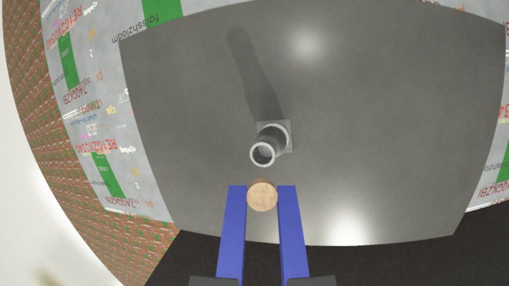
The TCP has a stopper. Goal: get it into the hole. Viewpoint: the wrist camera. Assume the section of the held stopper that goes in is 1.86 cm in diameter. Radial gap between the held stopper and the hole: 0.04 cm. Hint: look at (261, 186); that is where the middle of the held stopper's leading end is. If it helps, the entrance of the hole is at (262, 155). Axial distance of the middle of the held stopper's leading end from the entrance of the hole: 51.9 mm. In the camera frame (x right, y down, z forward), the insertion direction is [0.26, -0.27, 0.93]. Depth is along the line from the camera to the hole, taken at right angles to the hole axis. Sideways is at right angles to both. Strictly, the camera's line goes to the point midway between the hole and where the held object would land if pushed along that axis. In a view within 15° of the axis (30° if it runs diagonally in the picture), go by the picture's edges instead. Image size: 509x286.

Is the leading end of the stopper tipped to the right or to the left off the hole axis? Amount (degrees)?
left, 8°
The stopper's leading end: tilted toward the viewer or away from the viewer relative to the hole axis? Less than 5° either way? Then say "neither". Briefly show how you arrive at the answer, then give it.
Leading end at (261, 186)
20 mm back along its center line: (262, 196)
If it were straight, that would be at (254, 200)
The difference has a component of 6.6 px toward the viewer
At about 1.3 px/mm, that's 6.6 / 1.3 = 5.1 mm
Its back end leans asin(5.1 / 20) = 15° that way, so its leading end points away from the viewer
=> away
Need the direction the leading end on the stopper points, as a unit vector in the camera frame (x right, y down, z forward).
[0.02, -0.12, 0.99]
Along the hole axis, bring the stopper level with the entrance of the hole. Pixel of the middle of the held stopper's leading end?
(274, 161)
